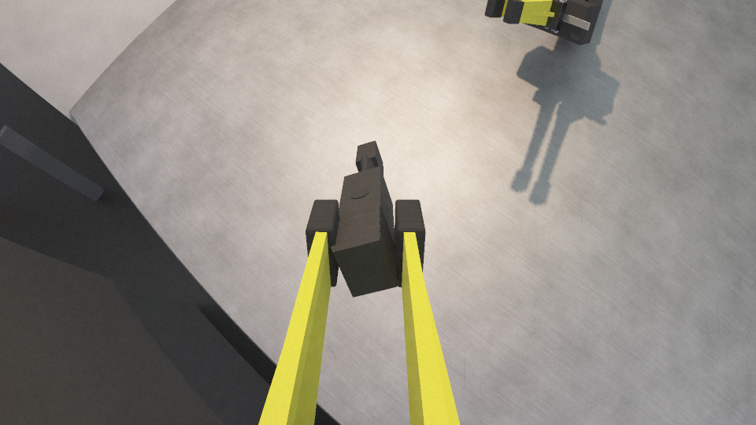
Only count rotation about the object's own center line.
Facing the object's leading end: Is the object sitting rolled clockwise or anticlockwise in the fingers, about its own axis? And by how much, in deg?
Clockwise, 17°

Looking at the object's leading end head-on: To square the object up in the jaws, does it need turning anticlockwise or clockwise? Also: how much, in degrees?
Anticlockwise, 17°

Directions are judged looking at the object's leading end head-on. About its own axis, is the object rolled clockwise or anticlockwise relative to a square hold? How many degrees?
Clockwise, 17°
